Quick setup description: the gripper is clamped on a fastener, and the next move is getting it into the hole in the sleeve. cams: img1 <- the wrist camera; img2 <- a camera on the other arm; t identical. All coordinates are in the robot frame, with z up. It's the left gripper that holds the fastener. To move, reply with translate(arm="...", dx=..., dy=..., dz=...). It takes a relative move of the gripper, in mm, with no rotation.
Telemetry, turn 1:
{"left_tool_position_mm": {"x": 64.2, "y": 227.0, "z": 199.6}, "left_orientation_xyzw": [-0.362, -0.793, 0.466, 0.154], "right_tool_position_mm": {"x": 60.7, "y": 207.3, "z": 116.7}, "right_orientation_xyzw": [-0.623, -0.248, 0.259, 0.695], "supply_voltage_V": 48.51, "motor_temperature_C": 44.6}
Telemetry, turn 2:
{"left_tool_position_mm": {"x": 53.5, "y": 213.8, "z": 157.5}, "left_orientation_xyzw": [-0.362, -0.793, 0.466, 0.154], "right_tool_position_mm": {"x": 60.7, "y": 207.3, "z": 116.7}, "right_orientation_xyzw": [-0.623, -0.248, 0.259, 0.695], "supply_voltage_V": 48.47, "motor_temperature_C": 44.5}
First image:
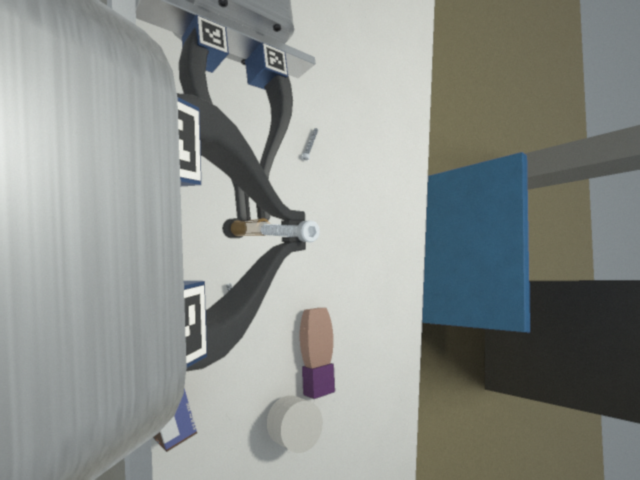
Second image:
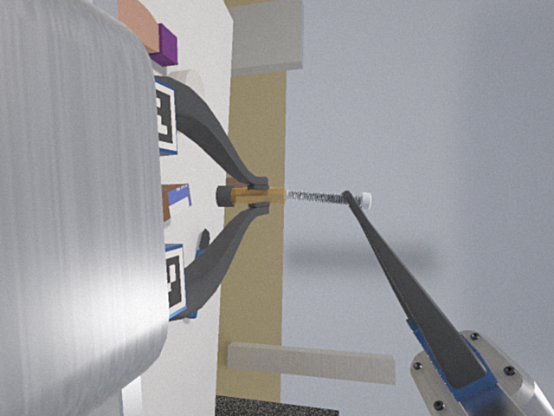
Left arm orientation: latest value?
[-0.362, -0.793, 0.466, 0.154]
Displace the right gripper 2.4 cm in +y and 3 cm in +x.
translate(arm="right", dx=30.0, dy=24.0, dz=0.0)
